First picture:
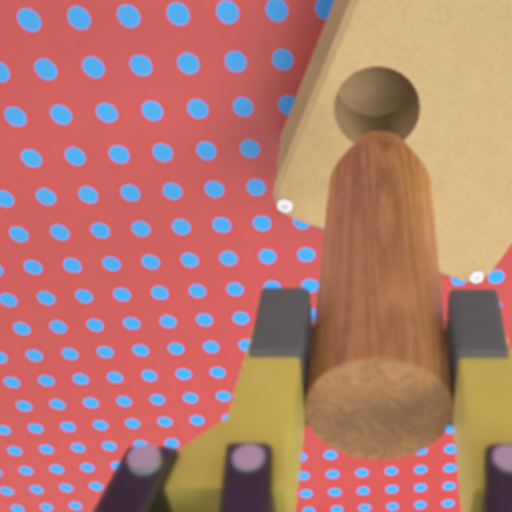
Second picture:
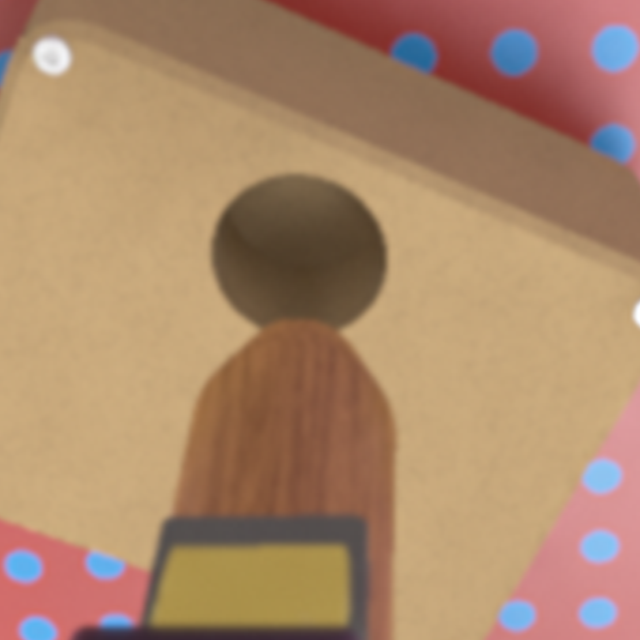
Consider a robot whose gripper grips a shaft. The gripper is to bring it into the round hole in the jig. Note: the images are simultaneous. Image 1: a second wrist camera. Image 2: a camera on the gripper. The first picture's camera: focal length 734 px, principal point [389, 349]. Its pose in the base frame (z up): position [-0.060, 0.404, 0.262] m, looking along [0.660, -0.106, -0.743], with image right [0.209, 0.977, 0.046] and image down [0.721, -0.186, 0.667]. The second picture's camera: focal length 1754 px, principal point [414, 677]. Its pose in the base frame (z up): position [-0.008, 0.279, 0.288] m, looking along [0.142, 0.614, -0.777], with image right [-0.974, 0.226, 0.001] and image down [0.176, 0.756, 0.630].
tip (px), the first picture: [380, 160]
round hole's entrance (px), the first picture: [377, 109]
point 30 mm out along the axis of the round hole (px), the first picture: [380, 154]
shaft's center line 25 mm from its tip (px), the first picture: [380, 208]
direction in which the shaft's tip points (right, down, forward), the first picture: [-0.01, -0.67, 0.74]
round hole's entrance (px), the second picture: [299, 258]
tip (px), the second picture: [300, 378]
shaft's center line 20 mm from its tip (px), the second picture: [292, 451]
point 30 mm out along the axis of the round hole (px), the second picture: [288, 354]
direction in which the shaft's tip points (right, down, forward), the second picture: [0.00, -0.60, 0.80]
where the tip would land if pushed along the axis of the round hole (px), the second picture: [312, 256]
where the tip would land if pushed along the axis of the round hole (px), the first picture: [375, 103]
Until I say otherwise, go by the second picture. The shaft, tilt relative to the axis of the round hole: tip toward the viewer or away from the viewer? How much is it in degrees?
2° away
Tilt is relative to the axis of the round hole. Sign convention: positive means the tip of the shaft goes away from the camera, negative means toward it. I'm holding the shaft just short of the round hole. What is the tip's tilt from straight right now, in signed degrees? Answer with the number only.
2
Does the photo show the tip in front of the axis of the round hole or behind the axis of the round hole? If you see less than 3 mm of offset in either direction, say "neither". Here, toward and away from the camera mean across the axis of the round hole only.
neither
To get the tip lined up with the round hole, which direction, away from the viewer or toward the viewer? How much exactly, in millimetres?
0.7 mm away
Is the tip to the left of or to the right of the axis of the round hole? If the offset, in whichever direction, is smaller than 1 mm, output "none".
right
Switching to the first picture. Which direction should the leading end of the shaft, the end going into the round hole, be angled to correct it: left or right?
left
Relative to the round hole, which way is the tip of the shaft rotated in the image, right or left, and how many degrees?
Right, 2 degrees
